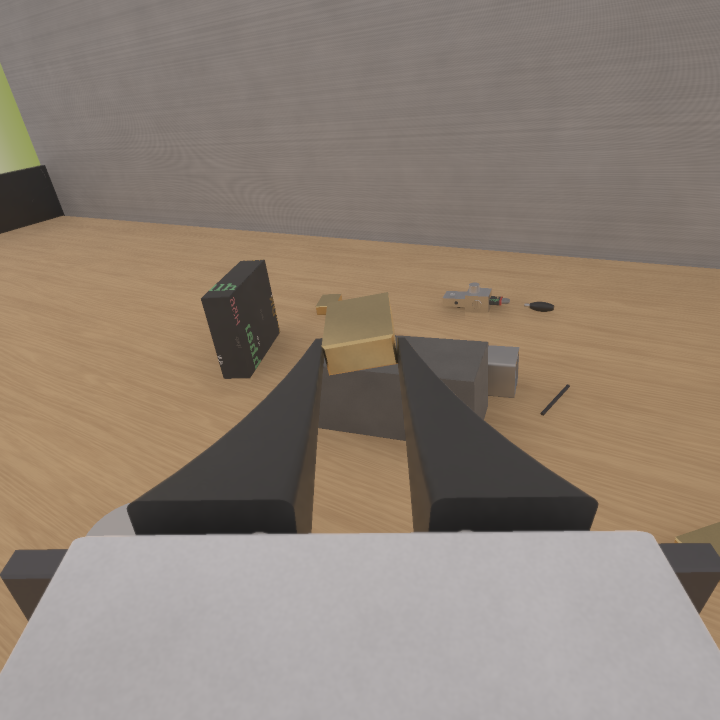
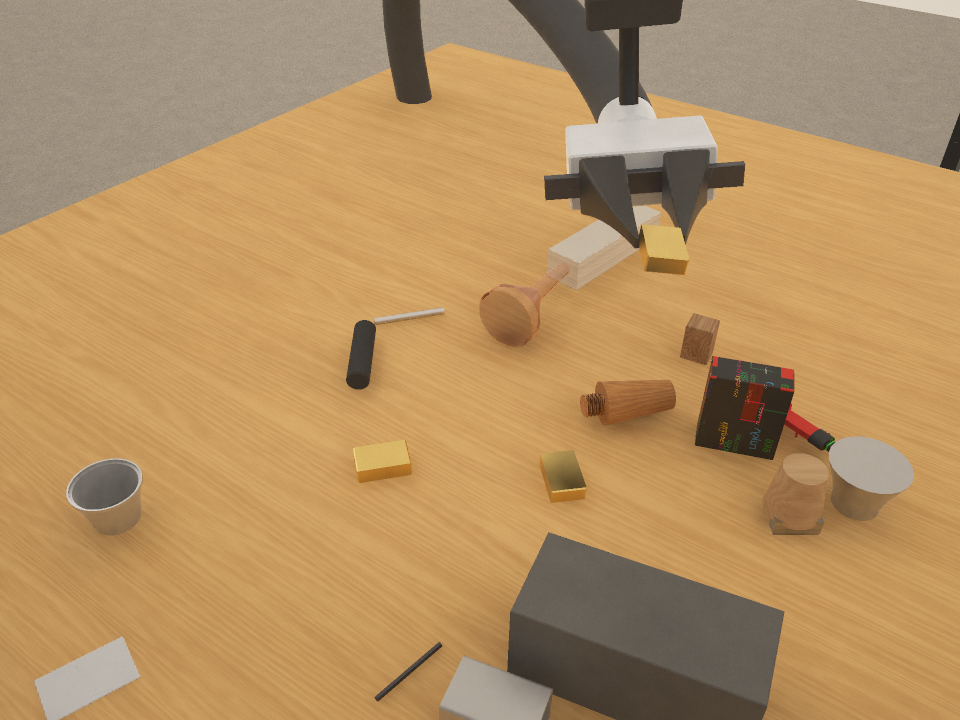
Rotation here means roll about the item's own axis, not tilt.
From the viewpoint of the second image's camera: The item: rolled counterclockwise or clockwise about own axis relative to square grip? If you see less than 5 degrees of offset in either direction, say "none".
Clockwise
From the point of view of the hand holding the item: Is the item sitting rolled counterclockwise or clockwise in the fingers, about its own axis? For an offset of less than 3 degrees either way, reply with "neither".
Counterclockwise
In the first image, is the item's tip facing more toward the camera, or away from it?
Away
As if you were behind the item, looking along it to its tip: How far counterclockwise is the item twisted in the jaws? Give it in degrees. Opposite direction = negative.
10.7
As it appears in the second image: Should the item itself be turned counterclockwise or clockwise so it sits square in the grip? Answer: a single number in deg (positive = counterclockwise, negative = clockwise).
10.7
